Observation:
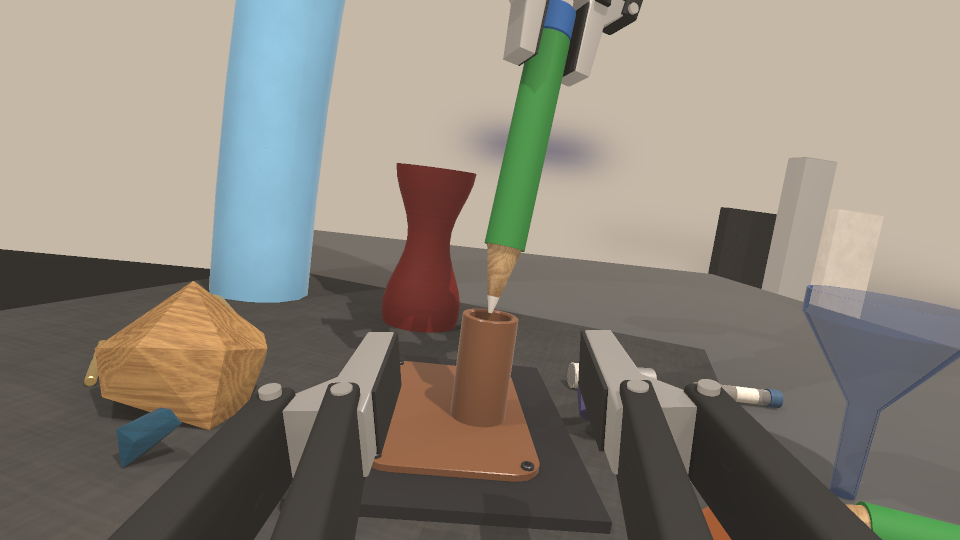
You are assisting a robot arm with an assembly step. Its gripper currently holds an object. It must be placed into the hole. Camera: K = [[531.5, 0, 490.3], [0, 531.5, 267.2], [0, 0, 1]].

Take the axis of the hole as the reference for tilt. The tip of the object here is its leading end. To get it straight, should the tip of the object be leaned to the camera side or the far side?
Lean it 10° to the far side.
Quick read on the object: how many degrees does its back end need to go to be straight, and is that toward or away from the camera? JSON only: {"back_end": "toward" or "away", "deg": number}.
{"back_end": "toward", "deg": 10}
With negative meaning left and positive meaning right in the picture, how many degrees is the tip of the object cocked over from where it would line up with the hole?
-5°
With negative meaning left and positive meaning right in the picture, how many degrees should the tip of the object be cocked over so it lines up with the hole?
5°
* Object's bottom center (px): (490, 312)
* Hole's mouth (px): (490, 315)
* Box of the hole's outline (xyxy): [469, 309, 512, 321]
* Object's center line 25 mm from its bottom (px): (502, 255)
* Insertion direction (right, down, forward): [-0.13, 0.98, 0.14]
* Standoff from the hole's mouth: 1.0 mm
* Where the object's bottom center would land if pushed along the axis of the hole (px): (489, 315)
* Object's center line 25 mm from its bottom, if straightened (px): (497, 255)
